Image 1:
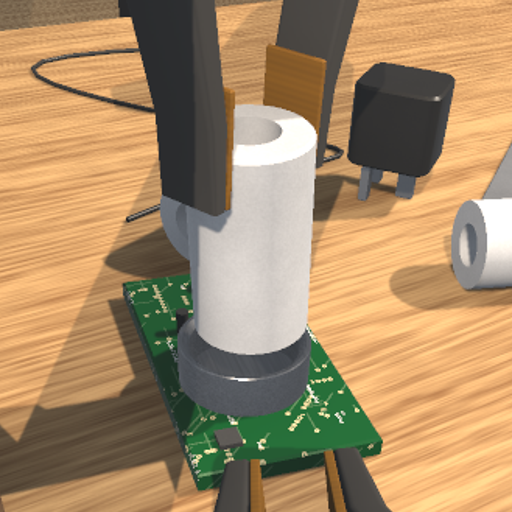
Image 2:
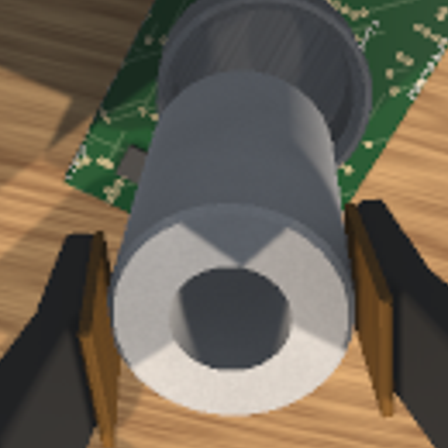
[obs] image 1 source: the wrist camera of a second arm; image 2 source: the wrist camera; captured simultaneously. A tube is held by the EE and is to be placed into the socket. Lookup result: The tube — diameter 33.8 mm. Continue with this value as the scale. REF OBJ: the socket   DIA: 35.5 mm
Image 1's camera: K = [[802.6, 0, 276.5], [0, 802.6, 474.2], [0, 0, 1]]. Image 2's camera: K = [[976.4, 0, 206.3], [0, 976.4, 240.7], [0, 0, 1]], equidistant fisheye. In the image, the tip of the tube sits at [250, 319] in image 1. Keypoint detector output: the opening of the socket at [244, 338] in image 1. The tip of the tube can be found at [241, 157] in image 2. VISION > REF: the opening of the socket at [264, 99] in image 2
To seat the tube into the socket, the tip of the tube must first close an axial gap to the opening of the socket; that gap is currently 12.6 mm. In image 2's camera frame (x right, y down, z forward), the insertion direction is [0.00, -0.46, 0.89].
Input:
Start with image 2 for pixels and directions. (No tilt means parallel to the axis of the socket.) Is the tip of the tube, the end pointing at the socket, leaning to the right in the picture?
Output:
Yes
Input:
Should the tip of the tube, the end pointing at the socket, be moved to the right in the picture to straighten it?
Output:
No
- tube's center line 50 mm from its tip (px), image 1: [249, 156]
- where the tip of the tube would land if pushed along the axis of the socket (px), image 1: [249, 354]
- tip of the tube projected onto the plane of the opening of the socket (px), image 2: [239, 132]
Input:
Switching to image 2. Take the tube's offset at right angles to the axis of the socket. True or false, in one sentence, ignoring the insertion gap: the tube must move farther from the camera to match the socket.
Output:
False, it must not move farther from the camera.
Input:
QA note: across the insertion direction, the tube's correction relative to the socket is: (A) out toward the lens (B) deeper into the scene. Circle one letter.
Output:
A
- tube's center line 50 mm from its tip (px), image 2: [232, 295]
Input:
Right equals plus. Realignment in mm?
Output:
5.6 mm
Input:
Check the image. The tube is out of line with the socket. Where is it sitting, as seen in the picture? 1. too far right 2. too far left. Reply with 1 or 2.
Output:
2
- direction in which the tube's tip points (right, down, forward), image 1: [-0.02, 0.69, 0.72]
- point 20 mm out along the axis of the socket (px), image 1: [246, 282]
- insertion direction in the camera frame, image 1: [-0.05, 0.72, 0.69]
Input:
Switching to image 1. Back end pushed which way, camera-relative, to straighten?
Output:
Away from the camera.
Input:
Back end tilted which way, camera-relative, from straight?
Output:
Toward the camera.
